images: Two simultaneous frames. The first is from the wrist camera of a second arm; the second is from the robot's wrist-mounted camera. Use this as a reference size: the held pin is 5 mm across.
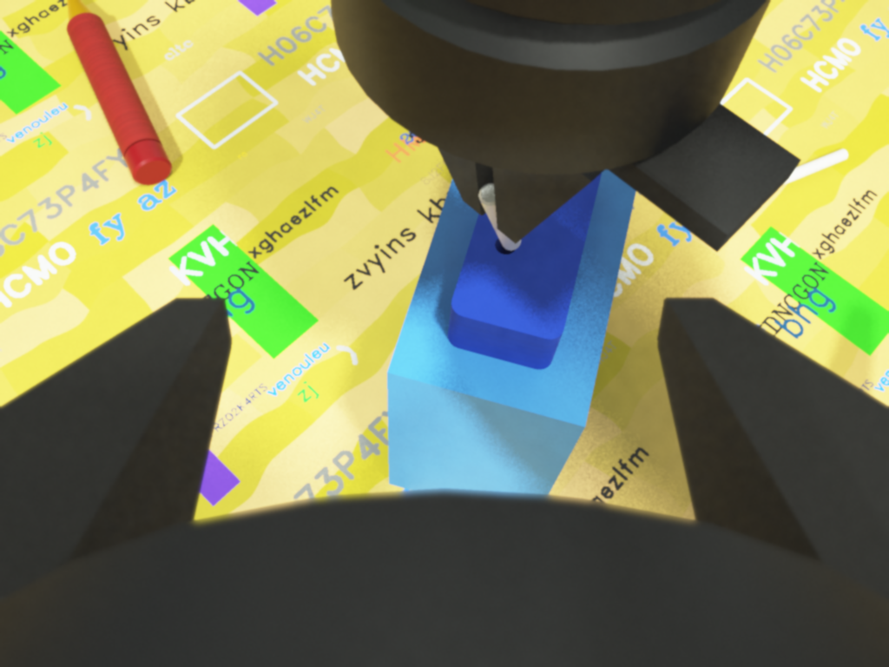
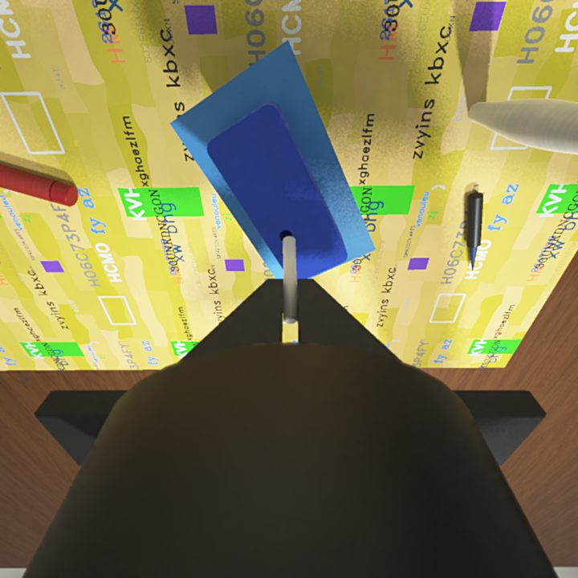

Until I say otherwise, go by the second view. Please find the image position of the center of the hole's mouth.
(285, 236)

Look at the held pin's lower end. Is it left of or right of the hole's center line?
right

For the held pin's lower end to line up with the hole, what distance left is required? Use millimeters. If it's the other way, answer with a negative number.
+1.4

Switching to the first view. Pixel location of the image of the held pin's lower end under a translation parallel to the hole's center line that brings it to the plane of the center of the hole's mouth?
(510, 248)

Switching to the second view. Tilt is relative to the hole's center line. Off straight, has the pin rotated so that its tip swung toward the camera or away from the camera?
Toward the camera

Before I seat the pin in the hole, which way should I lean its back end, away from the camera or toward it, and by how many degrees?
Toward the camera, by 21.5 degrees.

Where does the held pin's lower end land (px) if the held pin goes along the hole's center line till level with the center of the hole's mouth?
(289, 235)

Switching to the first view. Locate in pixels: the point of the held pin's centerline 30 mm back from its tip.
(494, 204)

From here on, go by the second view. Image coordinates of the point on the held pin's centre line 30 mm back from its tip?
(290, 303)

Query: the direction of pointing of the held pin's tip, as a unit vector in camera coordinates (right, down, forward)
[-0.02, -0.84, 0.55]

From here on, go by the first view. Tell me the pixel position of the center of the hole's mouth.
(505, 245)

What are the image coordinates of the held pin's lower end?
(511, 241)

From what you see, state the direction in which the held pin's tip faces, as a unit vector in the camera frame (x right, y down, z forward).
[0.20, 0.18, 0.96]

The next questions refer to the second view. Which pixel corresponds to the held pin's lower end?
(289, 239)

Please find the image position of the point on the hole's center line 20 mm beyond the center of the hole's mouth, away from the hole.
(285, 260)

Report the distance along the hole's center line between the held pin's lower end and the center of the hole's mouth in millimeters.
3.3 mm

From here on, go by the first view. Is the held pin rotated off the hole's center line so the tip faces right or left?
right

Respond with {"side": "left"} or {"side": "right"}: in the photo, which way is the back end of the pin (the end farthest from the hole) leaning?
{"side": "left"}

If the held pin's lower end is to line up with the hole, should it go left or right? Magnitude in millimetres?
left, 1.3 mm

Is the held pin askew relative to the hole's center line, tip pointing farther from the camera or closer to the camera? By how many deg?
farther, 19.0°

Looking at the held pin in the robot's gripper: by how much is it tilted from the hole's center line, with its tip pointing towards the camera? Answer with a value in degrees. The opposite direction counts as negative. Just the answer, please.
-19.0
